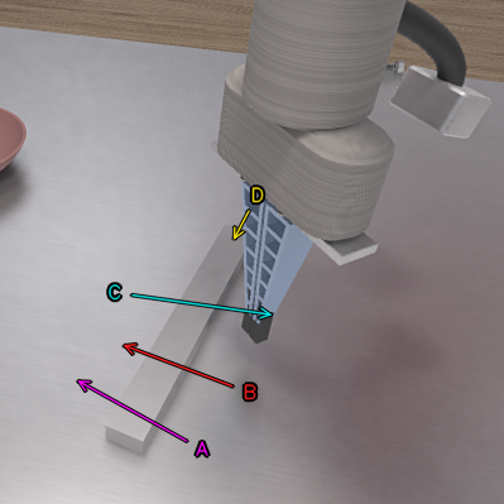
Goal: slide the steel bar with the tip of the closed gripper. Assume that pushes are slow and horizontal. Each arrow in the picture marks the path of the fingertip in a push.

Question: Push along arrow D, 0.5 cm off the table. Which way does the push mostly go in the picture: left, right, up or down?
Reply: down

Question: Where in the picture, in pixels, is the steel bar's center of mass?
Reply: [190, 321]

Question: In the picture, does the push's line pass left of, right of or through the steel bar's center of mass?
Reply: Through it

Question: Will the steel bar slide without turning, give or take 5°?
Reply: Yes.
